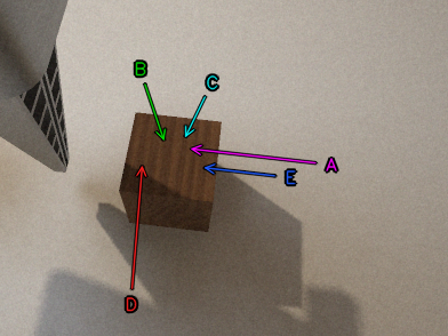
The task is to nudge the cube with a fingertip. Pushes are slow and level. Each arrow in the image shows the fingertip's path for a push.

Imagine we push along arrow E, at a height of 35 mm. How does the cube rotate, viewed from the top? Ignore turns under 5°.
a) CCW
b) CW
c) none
c
